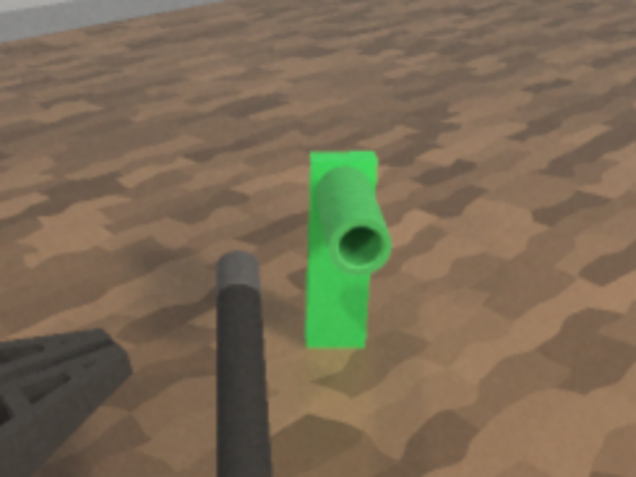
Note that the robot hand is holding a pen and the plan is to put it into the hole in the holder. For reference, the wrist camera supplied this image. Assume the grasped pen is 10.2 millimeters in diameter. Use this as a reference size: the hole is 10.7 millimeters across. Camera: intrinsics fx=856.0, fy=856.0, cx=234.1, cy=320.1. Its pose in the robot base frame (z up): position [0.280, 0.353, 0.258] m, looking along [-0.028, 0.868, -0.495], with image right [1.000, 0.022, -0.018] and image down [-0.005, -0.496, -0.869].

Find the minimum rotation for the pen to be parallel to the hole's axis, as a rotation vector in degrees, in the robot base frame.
[-12, 0, -1]
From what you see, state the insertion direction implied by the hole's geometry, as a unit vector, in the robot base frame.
[-0.02, 1.00, 0.00]
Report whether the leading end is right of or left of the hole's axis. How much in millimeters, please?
left, 30.1 mm
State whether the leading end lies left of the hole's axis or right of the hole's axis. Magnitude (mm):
left, 30.1 mm
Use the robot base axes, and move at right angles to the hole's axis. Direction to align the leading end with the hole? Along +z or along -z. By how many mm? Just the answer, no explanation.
-z, 2.2 mm
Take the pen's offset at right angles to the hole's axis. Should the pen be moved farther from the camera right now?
Yes
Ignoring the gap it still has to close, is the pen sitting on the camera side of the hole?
Yes
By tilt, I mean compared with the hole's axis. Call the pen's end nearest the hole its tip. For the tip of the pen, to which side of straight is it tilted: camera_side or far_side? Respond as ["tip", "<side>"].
["tip", "camera_side"]
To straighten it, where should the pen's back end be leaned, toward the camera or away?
It should be leaned toward the camera.
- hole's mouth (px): [360, 247]
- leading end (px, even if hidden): [237, 265]
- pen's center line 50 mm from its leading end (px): [242, 424]
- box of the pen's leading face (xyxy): [220, 251, 254, 278]
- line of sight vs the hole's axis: 26°
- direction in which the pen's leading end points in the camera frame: [-0.02, -0.67, 0.75]
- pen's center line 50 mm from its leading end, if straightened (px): [238, 382]
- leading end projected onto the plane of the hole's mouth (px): [237, 241]
